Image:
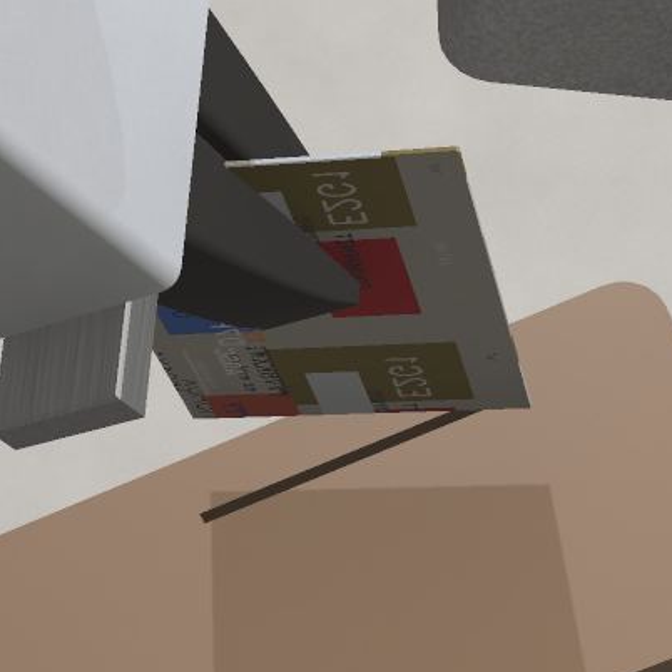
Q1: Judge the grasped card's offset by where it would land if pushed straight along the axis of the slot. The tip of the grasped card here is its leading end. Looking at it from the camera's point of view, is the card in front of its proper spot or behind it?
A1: behind

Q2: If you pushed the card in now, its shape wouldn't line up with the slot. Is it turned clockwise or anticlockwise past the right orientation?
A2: It's turned clockwise past it.

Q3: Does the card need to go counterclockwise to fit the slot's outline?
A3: Yes

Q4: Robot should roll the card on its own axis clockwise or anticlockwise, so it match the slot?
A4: anticlockwise

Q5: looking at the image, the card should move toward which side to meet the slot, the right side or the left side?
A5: the left side
